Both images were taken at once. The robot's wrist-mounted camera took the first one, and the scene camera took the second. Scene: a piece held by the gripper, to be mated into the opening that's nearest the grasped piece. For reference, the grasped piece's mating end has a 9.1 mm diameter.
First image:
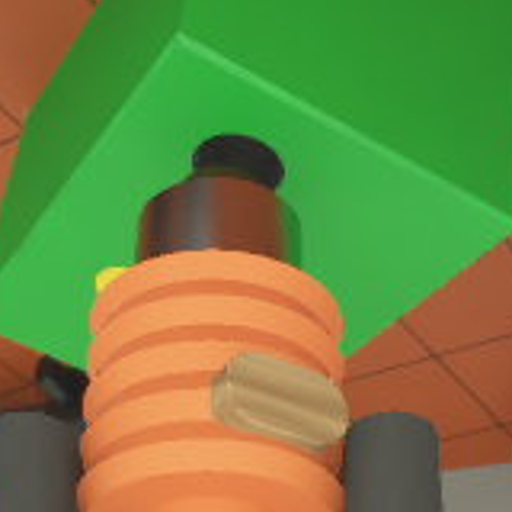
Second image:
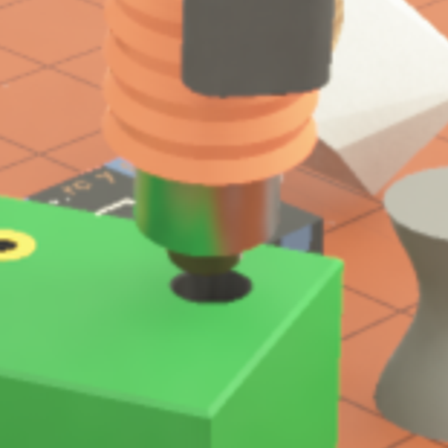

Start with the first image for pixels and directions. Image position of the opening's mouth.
(238, 167)
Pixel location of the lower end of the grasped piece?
(220, 193)
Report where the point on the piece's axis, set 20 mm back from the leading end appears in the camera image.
(216, 351)
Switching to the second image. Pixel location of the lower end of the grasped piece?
(204, 255)
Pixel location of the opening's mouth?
(211, 285)
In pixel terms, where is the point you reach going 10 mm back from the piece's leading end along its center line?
(207, 183)
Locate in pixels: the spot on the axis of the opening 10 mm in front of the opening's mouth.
(212, 208)
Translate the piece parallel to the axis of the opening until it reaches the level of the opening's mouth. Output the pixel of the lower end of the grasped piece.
(204, 280)
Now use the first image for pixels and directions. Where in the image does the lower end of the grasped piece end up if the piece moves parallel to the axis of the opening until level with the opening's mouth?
(224, 170)
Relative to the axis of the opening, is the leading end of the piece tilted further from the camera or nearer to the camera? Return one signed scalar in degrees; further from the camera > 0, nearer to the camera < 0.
1
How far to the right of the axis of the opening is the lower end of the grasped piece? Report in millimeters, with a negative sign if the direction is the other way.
-1.3
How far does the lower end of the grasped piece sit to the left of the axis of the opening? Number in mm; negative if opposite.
1.3
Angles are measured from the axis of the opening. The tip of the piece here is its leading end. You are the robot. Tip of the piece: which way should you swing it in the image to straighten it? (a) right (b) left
a
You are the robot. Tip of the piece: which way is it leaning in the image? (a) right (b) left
b
